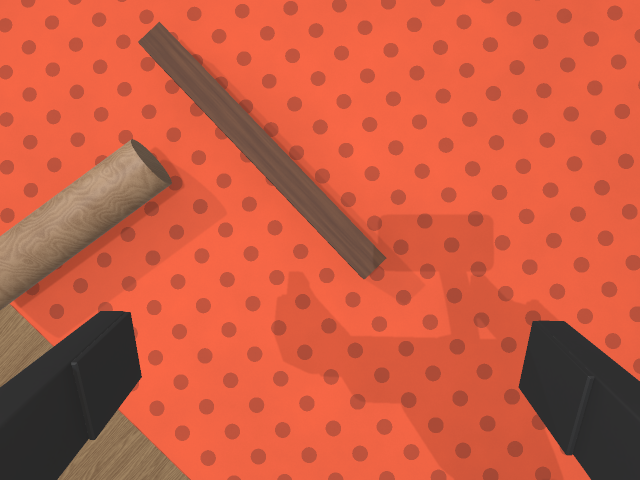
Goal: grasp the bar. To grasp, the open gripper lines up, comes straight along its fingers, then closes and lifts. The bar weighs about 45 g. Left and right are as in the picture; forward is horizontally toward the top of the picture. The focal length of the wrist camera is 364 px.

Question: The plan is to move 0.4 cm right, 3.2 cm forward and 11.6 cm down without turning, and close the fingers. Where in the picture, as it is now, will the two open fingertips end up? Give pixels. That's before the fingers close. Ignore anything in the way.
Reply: (251, 239) and (422, 242)

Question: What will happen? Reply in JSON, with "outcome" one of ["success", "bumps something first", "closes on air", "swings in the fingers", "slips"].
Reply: {"outcome": "slips"}
